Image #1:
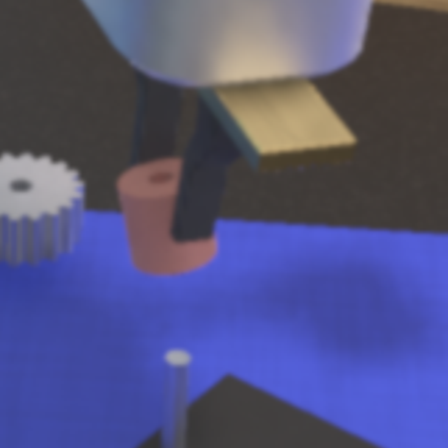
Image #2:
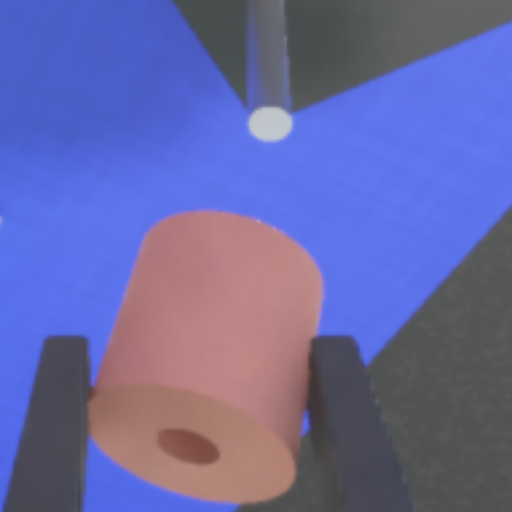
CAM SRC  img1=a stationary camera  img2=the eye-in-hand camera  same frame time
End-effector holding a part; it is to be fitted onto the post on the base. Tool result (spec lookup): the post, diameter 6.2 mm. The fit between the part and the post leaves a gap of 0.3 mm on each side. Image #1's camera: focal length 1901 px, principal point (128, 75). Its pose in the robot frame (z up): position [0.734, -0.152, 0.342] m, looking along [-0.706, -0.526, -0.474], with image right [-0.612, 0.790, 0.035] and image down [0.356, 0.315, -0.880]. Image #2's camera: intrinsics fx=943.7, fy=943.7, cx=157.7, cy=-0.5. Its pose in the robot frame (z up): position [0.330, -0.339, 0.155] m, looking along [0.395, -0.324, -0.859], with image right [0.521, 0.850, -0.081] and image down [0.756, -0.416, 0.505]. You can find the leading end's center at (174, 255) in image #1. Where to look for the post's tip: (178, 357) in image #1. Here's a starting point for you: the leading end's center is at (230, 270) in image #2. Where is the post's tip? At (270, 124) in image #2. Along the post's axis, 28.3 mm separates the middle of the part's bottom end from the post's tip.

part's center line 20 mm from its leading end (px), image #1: (162, 184)
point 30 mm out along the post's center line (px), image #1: (183, 260)
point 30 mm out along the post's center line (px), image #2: (275, 282)
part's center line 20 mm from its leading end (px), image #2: (191, 430)
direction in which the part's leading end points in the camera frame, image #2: [0.26, -0.60, 0.75]
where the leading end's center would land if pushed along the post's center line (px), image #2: (233, 123)
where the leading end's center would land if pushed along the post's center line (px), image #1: (169, 346)
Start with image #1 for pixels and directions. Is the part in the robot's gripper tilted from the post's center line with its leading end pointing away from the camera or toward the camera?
toward
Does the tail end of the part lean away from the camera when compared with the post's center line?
yes
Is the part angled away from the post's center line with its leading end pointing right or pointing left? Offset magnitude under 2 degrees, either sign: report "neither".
right
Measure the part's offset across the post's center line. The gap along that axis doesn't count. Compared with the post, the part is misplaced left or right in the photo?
Left
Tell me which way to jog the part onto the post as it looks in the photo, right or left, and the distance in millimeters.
Right, 2 millimeters
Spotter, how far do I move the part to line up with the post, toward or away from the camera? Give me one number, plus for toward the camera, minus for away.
+5 mm
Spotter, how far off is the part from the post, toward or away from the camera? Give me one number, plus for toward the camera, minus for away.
-5 mm
